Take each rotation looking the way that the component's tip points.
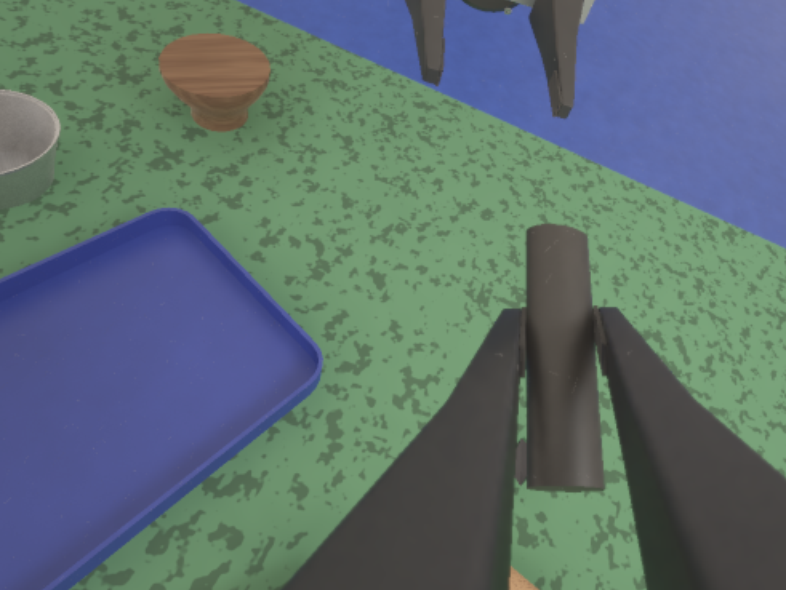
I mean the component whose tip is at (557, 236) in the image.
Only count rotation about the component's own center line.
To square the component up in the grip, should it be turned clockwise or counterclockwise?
Counterclockwise
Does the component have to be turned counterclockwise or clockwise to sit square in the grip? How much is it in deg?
Counterclockwise, 27°
